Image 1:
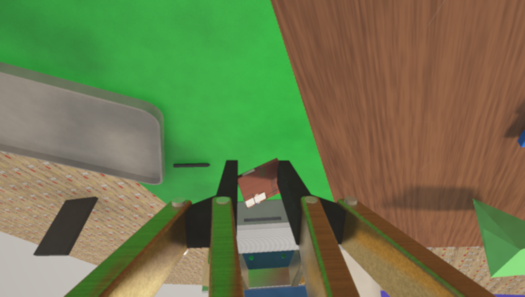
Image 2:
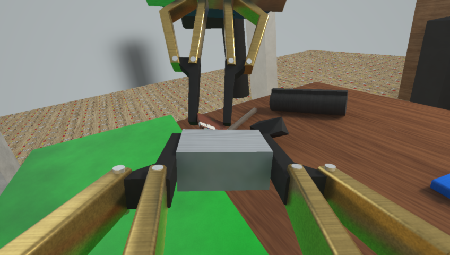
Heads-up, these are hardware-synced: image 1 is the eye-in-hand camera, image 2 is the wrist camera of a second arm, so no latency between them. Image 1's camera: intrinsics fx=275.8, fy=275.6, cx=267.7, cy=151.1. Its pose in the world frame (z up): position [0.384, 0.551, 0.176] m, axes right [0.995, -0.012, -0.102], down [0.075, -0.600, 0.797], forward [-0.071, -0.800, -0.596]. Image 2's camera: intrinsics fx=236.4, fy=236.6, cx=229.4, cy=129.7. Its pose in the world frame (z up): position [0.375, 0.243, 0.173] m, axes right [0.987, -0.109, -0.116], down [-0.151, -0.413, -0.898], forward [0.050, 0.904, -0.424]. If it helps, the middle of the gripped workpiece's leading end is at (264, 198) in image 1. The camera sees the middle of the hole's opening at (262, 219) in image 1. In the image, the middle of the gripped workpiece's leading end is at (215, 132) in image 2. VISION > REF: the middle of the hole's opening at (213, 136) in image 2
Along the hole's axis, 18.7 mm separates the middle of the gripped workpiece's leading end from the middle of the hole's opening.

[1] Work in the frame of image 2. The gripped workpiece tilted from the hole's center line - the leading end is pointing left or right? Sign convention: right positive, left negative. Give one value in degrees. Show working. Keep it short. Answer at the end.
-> Leading end at (215, 132)
30 mm back along its center line: (210, 119)
If it were straight, that would be at (213, 120)
The difference has a component of 3.6 px left
At about 1.18 px/mm, that's 3.6 / 1.18 = 3.1 mm
Its back end leans asin(3.1 / 30) = 6° that way, so its leading end points right
Answer: 6

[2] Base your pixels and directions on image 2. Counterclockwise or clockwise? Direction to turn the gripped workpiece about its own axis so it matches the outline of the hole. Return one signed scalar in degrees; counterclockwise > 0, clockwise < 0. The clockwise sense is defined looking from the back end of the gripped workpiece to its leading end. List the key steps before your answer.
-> Across its leading end, its midline runs from (199, 126) to (229, 137)
Matched to the hole, that would run from (198, 132) to (231, 131)
So it's rolled about 23° counterclockwise
Answer: -23

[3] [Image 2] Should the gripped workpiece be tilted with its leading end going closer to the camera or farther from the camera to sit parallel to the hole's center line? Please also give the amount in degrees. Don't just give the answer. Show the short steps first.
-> Leading end at (215, 132)
30 mm back along its center line: (210, 119)
If it were straight, that would be at (213, 120)
The difference has a component of 2.1 px closer to the camera
At about 1.14 px/mm, that's 2.1 / 1.14 = 1.8 mm
Its back end leans asin(1.8 / 30) = 3° that way, so its leading end points farther from the camera
Answer: 3 deg closer

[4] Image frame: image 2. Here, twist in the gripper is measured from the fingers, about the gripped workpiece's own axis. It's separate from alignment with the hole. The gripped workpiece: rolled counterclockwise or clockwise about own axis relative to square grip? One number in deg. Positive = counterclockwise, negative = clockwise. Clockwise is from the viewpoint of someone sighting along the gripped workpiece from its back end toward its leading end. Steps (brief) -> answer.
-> Across its leading end, its midline runs from (199, 126) to (229, 137)
Square in the fingers, that would run from (198, 132) to (231, 131)
So it's rolled about 23° counterclockwise
Answer: 23

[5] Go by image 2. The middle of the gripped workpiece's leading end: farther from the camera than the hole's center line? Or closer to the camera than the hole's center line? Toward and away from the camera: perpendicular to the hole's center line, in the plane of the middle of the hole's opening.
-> Farther

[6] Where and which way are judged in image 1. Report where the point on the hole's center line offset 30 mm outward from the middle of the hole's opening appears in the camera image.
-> (261, 192)

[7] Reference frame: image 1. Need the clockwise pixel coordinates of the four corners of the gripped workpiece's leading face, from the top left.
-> (245, 206), (281, 189), (282, 191), (247, 209)

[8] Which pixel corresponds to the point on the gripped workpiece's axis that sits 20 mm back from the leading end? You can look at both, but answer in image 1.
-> (260, 180)

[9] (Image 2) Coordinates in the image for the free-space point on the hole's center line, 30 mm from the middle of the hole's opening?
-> (212, 123)

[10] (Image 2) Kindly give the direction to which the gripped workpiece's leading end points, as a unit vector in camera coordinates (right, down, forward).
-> [0.20, 0.36, -0.91]

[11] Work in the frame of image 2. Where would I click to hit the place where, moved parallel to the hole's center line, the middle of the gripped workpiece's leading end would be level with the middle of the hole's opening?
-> (216, 141)

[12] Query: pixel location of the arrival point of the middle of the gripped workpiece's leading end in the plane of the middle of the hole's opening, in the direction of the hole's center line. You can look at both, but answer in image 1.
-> (264, 214)

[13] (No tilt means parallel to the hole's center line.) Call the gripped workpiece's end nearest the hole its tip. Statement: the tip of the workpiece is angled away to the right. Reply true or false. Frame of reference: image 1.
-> true
